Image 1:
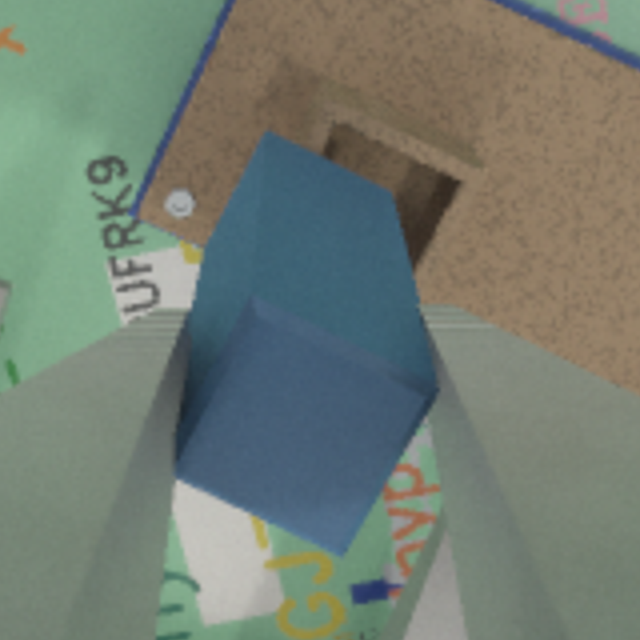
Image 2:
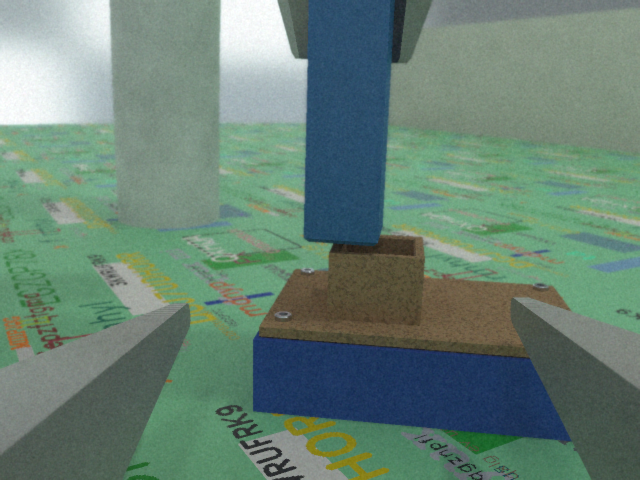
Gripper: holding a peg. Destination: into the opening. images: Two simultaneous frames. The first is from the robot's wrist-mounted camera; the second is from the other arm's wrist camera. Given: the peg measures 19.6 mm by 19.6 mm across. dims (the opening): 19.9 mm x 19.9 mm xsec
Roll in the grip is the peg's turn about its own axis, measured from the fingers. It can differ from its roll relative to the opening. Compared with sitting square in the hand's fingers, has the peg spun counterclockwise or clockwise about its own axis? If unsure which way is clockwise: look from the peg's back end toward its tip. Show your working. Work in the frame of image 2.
Across its tip, its midline runs from (314, 234) to (375, 238)
Square in the fingers, that would run from (315, 238) to (373, 234)
So it's rolled about 28° clockwise
So: clockwise
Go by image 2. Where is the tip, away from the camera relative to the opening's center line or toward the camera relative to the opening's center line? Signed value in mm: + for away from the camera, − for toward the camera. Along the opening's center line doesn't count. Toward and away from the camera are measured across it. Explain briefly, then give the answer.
Image 2: tip at (344, 236), opening at (378, 244)
Image 1: tip at (296, 217), opening at (368, 213)
Let g be the gap along the axis, d the offset away from image 2's camera, and s the offset to the right in image 2
s ≈ -9.6 mm
In image 2 it looks 1.7 mm out along the axis: 0.97 g + 0.24 d + 0.01 s = 1.7
In image 1 it looks -1.4 mm out along the axis: 0.27 g - 0.8 d + 0.54 s = -1.4
Solving: g = 2.8 mm, d = -3.8 mm
So: -3.8
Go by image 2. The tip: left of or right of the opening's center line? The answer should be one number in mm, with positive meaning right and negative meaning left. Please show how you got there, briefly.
Tip at (344, 236), opening at (378, 244)
Gap along the axis ≈ 2.7 mm
Pushed straight in, it lands at (344, 245)
Its miss has a component of 34.1 px left
Scale that way ≈ 3.56 px/mm
Offset = 34.1 / 3.56 = 9.6 mm
So: -9.6
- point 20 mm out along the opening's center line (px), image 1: (376, 255)
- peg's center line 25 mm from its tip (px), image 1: (297, 273)
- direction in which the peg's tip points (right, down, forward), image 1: [0.03, -0.25, 0.97]
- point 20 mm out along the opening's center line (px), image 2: (382, 174)
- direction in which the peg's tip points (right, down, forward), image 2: [-0.03, 0.97, 0.25]
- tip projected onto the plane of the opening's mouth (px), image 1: (296, 212)
